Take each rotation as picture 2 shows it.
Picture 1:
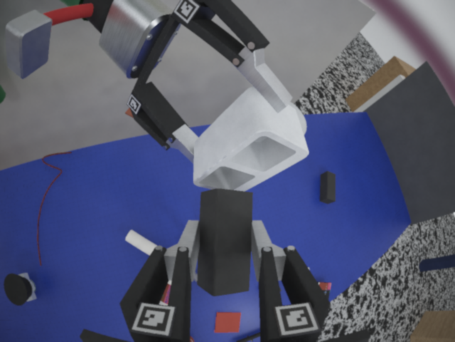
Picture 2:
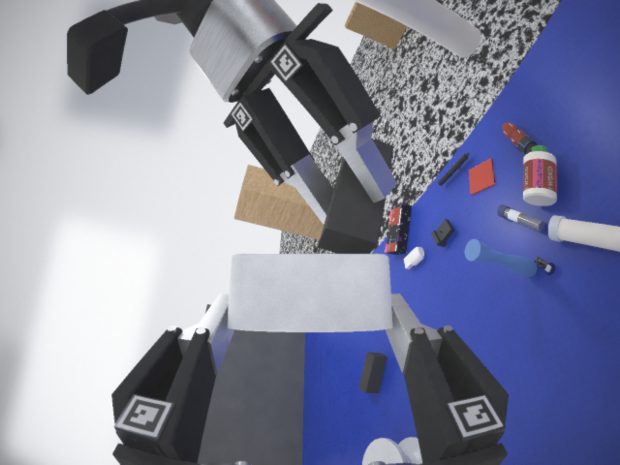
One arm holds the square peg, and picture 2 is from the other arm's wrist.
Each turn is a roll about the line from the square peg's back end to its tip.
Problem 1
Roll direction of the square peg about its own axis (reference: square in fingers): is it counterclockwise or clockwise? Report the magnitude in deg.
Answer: Counterclockwise, 29°
